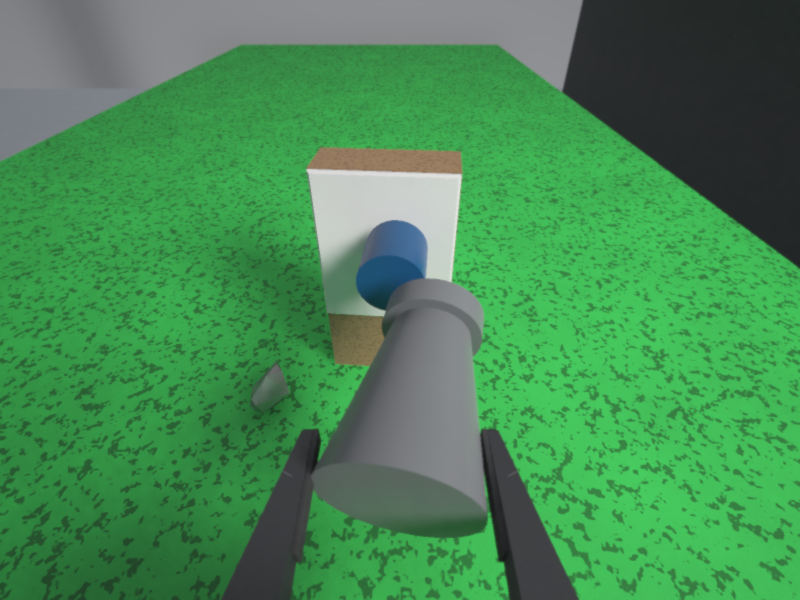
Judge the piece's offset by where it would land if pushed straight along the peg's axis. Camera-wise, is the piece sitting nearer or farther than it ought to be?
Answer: farther
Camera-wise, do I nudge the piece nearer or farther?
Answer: nearer
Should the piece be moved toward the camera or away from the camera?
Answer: toward the camera
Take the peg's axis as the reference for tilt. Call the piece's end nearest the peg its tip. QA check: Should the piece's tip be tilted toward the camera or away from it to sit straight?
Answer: The tip should be tilted 7° away from the camera.
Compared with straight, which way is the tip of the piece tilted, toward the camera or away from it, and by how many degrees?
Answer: Toward the camera, 7°
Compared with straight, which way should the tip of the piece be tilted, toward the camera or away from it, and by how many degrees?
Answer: Away from the camera, 7°
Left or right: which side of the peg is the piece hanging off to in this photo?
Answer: right
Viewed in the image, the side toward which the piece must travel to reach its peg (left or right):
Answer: Left
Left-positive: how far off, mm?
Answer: -16.9 mm
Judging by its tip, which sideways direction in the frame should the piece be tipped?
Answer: Left
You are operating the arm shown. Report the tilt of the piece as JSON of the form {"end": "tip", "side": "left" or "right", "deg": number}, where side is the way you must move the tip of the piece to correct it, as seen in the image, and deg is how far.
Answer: {"end": "tip", "side": "left", "deg": 7}
